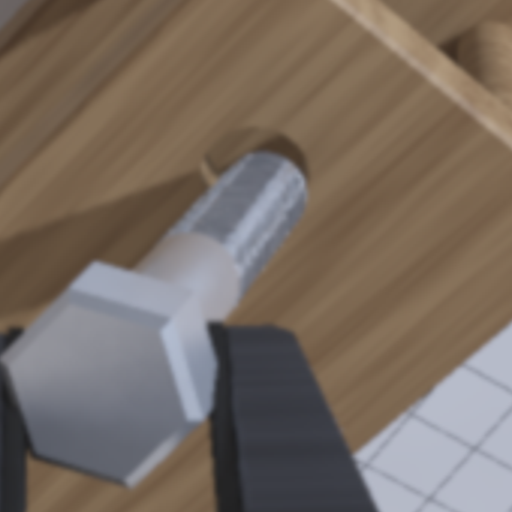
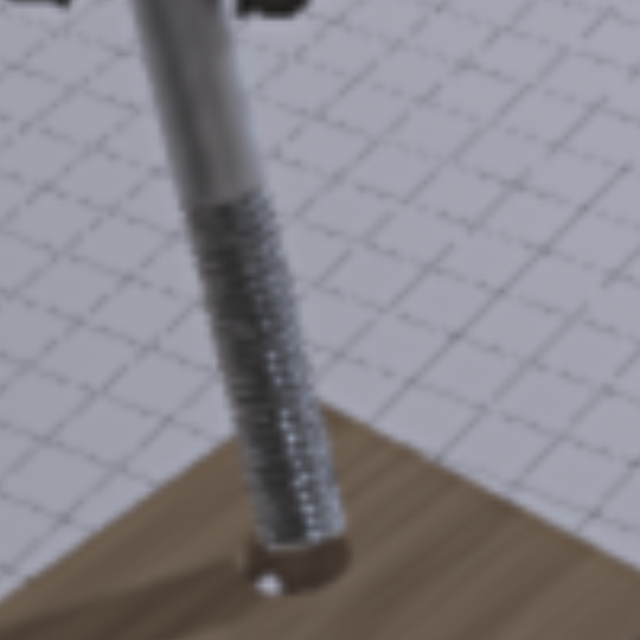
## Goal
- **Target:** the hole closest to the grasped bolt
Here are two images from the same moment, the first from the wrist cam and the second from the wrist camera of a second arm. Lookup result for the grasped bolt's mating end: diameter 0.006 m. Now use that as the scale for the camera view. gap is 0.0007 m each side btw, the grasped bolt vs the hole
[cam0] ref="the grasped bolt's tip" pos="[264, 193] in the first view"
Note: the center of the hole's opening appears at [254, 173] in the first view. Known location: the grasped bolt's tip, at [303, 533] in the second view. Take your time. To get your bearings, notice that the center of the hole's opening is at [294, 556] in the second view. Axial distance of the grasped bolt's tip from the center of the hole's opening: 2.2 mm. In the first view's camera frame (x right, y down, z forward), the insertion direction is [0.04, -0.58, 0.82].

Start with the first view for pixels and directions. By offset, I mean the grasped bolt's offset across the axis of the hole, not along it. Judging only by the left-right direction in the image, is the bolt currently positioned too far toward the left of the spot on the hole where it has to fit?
No
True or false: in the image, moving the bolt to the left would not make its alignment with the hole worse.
True
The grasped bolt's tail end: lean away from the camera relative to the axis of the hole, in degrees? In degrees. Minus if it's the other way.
-19
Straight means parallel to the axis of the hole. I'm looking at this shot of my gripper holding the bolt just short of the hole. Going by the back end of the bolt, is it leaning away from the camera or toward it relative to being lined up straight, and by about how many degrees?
Toward the camera, 19°
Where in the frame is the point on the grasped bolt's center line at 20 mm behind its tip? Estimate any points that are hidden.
[203, 266]
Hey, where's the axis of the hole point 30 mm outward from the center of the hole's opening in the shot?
[241, 442]
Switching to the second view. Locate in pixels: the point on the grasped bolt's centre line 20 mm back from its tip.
[235, 242]
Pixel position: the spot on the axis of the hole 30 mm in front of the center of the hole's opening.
[264, 175]
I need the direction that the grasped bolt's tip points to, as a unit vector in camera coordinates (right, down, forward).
[0.17, 0.89, 0.42]
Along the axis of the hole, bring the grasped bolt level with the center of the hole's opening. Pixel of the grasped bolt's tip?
[305, 558]
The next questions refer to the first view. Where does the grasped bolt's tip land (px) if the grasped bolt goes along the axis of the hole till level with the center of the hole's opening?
[265, 176]
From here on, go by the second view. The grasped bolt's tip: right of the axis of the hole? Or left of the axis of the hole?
right
